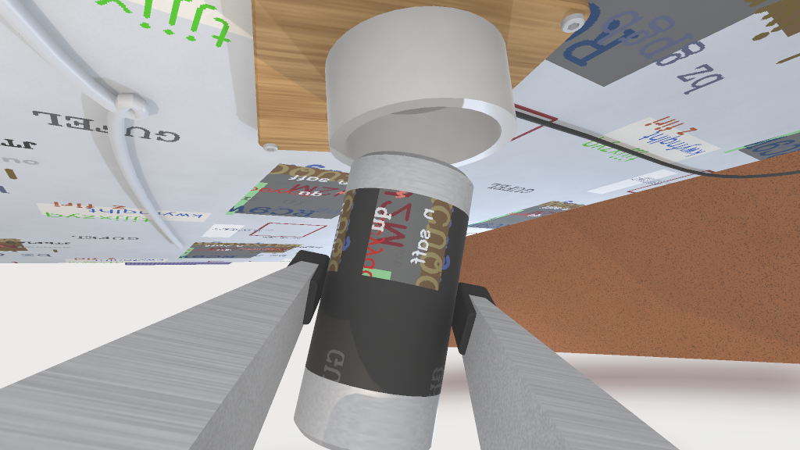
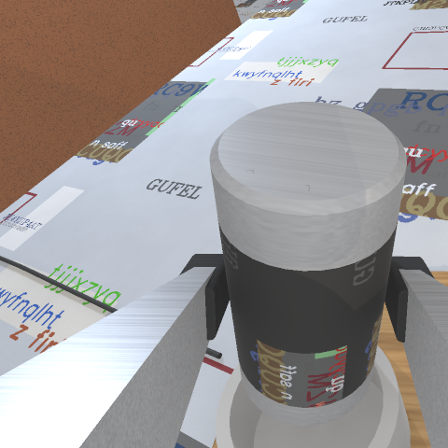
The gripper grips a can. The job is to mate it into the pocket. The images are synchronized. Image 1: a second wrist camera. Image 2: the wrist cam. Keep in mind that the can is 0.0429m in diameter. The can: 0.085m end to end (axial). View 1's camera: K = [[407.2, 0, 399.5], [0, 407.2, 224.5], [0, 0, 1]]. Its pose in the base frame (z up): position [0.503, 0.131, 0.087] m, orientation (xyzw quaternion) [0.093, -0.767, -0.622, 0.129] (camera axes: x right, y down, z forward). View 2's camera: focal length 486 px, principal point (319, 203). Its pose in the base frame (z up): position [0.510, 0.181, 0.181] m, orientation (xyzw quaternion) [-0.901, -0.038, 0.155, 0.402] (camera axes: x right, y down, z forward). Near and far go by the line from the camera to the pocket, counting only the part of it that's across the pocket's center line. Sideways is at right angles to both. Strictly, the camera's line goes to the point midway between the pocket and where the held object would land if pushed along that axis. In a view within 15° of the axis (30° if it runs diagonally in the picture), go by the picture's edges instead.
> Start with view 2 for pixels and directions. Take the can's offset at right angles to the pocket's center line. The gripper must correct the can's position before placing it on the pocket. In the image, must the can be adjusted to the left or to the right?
To the left
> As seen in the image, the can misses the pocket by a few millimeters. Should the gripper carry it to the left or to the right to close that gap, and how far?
To the left, 6.1 mm
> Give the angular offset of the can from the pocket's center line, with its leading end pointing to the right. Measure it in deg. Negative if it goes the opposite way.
-14
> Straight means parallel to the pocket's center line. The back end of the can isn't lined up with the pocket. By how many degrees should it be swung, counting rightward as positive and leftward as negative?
-14°
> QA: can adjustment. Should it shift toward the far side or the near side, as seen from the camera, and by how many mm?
Near side, 6.2 mm
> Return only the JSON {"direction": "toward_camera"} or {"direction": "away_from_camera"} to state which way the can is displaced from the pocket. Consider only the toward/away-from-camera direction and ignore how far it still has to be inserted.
{"direction": "away_from_camera"}
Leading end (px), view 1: (412, 174)
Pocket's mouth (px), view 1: (422, 144)
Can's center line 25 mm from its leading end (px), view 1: (399, 244)
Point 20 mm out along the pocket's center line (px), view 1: (428, 202)
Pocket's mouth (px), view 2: (304, 401)
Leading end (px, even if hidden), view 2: (306, 364)
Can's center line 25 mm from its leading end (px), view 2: (307, 317)
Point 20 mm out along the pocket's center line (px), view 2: (286, 369)
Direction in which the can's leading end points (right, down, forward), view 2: [-0.02, 0.77, 0.63]
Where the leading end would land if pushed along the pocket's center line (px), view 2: (312, 376)
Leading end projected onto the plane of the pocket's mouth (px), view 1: (411, 153)
